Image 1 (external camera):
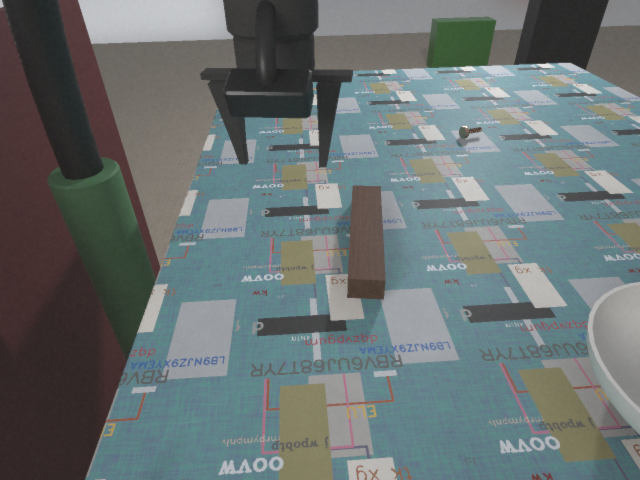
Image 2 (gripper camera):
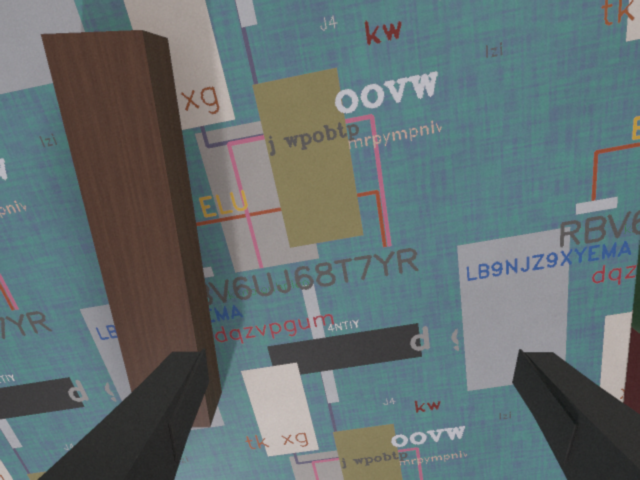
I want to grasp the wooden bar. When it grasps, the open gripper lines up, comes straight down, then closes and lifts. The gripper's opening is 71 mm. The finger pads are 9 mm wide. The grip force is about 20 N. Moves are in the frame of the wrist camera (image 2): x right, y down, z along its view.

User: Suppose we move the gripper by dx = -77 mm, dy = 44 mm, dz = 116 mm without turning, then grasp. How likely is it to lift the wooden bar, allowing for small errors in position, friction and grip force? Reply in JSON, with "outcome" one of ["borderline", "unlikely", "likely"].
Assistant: {"outcome": "likely"}

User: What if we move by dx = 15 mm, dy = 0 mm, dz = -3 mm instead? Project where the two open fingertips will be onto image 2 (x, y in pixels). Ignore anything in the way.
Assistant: (272, 369) and (591, 370)
